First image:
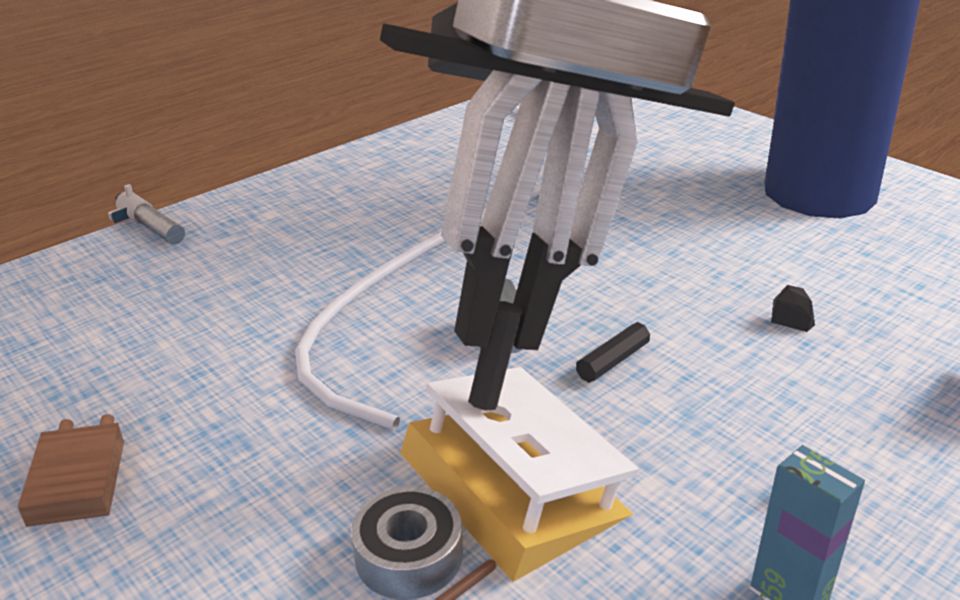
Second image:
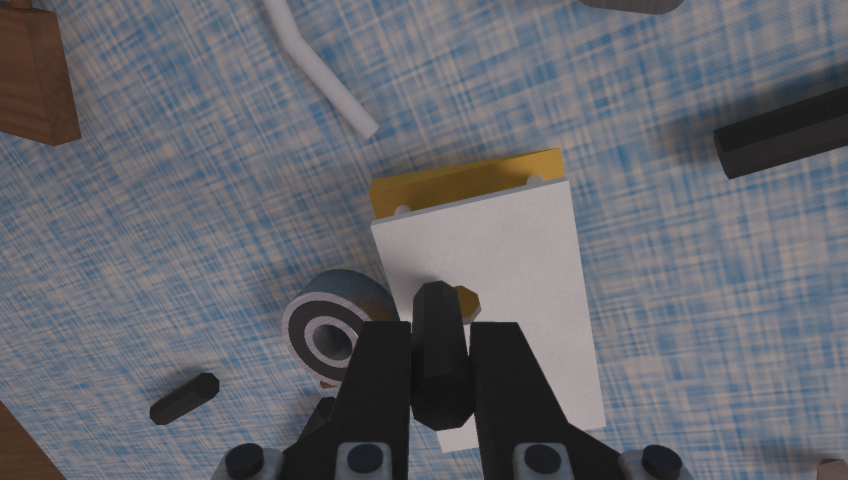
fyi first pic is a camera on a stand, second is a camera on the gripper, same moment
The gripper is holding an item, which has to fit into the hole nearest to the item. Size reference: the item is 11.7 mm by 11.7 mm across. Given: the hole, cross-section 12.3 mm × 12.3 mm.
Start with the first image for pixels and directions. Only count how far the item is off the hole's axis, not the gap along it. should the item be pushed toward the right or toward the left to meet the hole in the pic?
toward the right
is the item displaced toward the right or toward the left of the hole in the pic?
toward the left
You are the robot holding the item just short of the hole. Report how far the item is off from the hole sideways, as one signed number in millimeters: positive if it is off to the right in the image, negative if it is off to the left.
-6.2 mm
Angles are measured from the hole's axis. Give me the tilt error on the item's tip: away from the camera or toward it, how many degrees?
Toward the camera, 5.3°
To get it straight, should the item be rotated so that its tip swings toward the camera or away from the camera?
Away from the camera
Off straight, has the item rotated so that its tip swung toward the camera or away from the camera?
Toward the camera
